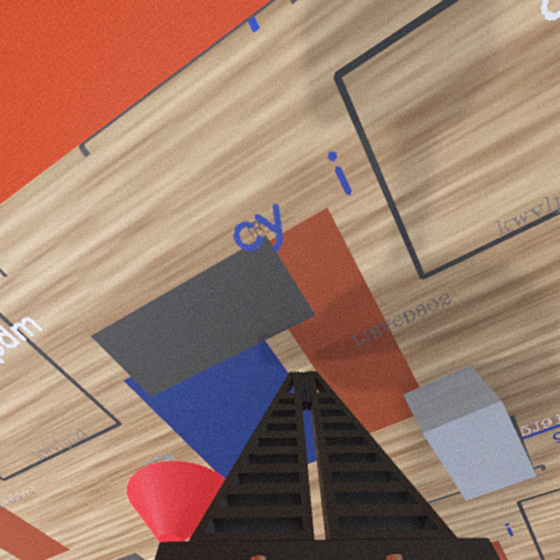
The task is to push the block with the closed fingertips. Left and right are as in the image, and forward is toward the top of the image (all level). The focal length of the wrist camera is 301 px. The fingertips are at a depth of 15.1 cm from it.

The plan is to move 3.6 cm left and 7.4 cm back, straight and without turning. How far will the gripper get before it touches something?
All the way

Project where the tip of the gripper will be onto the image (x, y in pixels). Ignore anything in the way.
[238, 473]
